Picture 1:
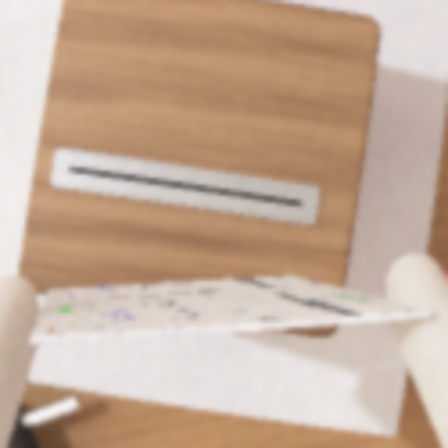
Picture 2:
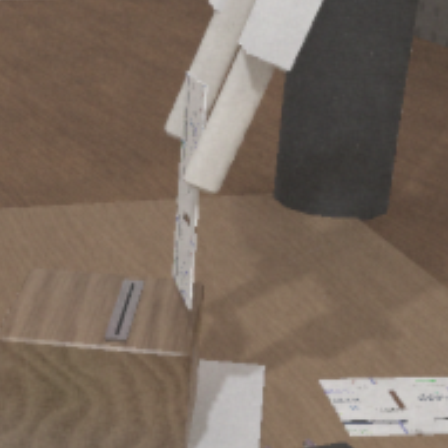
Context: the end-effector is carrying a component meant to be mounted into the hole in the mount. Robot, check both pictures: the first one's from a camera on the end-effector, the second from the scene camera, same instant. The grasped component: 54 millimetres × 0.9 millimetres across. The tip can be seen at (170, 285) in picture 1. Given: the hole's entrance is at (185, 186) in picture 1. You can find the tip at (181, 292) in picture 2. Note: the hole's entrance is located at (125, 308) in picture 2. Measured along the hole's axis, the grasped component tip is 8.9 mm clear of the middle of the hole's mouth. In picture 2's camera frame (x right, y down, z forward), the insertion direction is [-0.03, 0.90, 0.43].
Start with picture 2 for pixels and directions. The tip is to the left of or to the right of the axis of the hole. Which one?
Right

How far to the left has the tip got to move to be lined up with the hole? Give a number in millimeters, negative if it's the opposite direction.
23

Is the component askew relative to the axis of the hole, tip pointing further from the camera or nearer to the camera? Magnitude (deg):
Nearer, 8°

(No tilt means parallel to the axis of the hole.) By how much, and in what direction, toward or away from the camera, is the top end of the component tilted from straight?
8° away from the camera

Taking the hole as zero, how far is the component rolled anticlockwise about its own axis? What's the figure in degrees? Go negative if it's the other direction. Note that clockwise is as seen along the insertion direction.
12

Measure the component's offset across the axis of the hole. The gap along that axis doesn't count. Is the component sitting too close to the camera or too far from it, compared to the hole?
Too close

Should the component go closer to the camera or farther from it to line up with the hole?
Farther
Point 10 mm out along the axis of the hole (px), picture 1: (183, 183)
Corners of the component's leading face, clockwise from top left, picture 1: (54, 289), (283, 276), (284, 280), (54, 293)
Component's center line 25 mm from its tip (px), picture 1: (183, 293)
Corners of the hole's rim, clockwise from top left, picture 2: (131, 283), (134, 284), (118, 334), (114, 334)
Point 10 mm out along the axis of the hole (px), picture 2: (126, 285)
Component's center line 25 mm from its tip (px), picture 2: (185, 232)
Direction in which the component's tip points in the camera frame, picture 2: [-0.05, 0.95, 0.30]
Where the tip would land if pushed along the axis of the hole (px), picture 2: (179, 312)
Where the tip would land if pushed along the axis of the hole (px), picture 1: (172, 283)

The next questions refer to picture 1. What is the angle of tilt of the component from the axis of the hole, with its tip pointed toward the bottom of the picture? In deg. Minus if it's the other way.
-1
